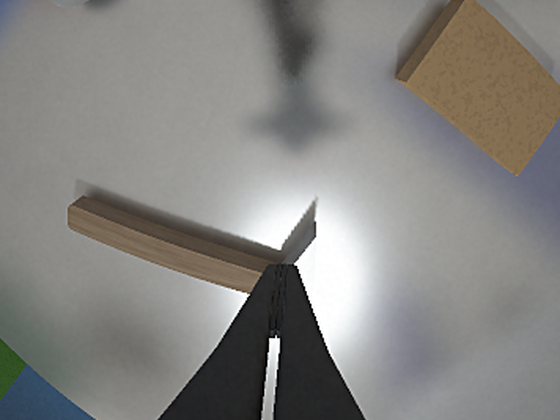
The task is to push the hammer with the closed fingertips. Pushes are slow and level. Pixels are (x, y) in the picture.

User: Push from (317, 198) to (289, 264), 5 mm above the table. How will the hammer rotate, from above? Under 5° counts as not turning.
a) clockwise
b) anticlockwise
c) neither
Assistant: a
